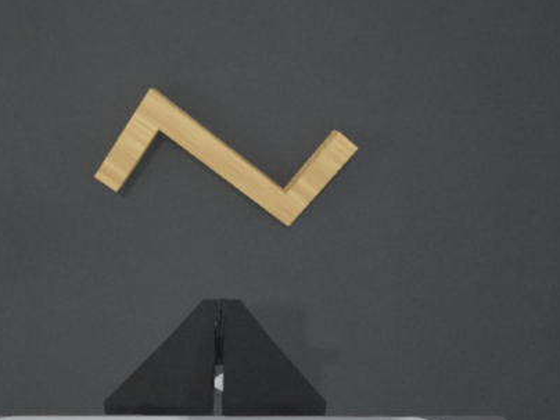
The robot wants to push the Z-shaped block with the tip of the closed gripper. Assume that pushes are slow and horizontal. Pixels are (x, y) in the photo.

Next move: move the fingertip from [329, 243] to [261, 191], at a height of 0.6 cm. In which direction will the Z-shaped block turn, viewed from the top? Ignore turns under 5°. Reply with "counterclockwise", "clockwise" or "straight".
straight
